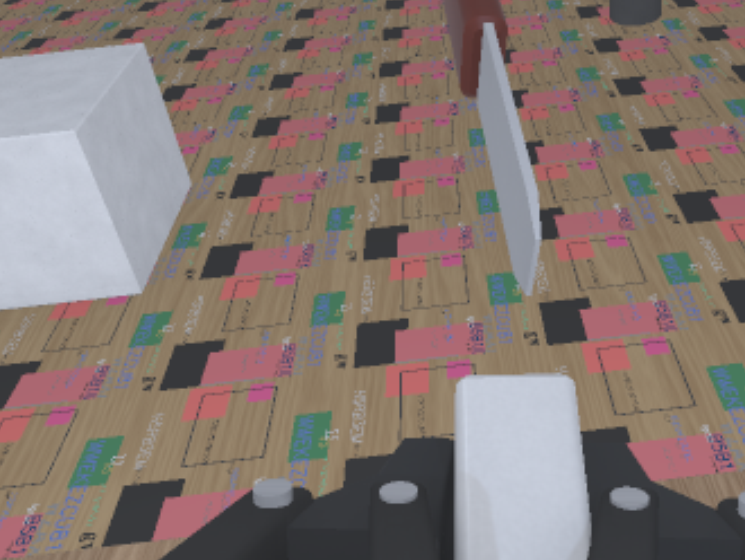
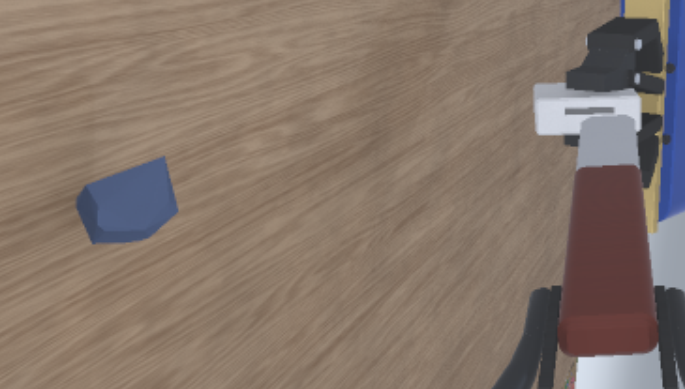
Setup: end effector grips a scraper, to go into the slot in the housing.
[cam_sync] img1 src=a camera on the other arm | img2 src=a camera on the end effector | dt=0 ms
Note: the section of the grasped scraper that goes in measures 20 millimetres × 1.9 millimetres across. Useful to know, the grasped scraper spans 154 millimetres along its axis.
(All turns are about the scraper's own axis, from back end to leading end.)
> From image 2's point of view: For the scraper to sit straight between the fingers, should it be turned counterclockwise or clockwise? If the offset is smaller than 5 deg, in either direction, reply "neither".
neither
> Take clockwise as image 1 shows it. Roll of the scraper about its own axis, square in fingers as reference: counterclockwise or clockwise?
clockwise
